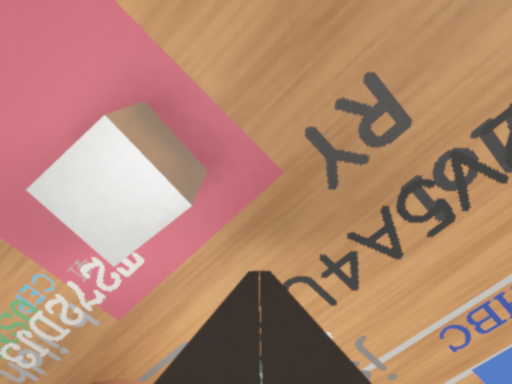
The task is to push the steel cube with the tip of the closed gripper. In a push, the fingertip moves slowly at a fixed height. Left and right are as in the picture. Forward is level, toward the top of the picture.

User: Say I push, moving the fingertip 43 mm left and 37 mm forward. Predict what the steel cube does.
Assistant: It slides along with almost no turn.
